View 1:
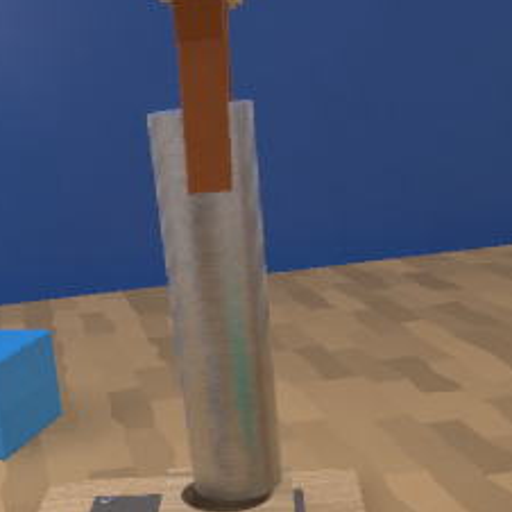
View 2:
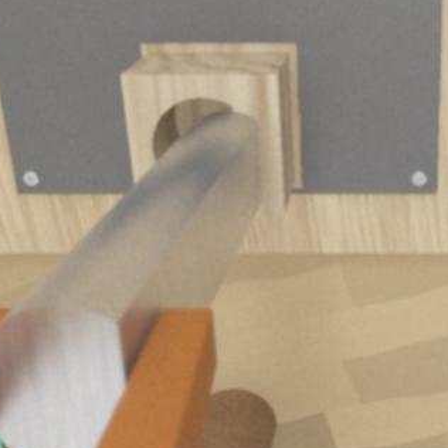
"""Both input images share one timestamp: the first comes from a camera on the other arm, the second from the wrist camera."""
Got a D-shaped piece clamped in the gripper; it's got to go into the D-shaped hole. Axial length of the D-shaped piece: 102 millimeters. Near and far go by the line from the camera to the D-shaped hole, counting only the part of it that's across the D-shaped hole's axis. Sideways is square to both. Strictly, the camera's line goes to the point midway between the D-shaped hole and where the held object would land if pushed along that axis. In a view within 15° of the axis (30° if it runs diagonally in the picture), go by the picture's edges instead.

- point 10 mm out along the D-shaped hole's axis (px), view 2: (196, 162)
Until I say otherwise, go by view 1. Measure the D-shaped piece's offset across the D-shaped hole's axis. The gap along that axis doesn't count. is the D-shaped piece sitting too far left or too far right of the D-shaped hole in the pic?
too far right
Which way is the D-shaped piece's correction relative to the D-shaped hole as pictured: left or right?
Left
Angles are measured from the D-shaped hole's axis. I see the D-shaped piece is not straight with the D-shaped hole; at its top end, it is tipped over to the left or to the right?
It is tipped to the left.
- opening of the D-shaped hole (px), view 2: (205, 148)
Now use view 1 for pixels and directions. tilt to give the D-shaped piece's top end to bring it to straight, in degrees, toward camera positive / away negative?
-2°
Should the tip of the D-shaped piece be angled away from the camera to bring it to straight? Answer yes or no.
no
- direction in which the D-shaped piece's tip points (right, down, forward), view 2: [0.03, -0.33, 0.94]
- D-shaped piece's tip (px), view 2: (230, 161)
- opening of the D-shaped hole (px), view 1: (226, 492)
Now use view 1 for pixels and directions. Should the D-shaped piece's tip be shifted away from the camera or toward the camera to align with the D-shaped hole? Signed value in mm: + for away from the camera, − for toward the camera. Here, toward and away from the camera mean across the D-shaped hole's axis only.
-6.1
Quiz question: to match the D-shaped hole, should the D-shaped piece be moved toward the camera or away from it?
Toward it
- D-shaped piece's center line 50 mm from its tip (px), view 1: (220, 314)
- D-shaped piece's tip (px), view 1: (237, 480)
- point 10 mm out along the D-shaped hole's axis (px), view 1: (225, 460)
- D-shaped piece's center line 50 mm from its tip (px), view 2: (176, 239)
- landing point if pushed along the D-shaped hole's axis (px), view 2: (231, 160)
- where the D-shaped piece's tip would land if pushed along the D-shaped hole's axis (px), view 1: (238, 483)
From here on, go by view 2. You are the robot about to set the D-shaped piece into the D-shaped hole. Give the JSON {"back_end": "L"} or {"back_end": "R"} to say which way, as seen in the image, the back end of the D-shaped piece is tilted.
{"back_end": "L"}
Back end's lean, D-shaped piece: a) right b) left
b
